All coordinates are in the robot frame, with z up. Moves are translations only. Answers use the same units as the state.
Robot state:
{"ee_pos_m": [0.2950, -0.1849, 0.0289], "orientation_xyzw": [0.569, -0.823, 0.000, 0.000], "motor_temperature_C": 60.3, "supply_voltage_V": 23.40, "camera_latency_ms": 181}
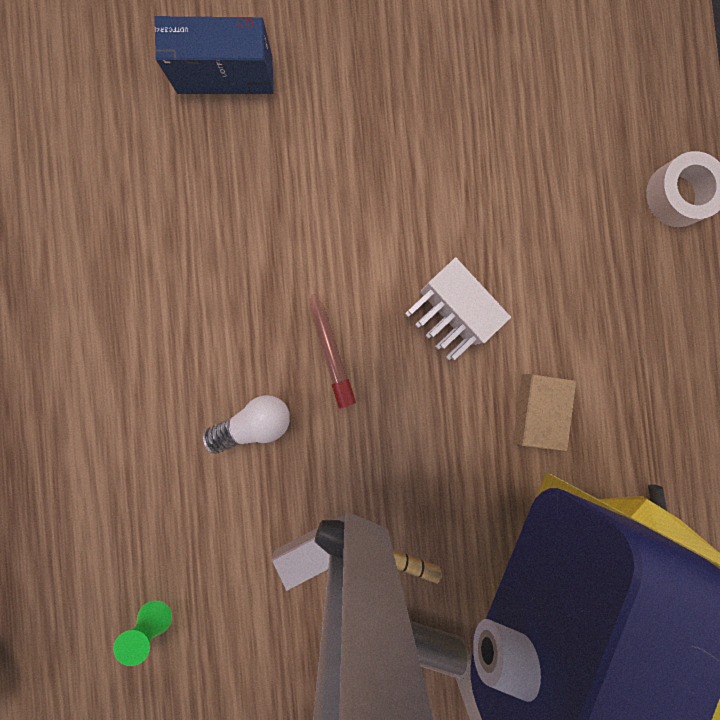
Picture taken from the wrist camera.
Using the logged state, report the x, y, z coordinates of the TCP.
[0.2950, -0.1849, 0.0289]
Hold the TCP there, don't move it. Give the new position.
[0.2950, -0.1849, 0.0289]
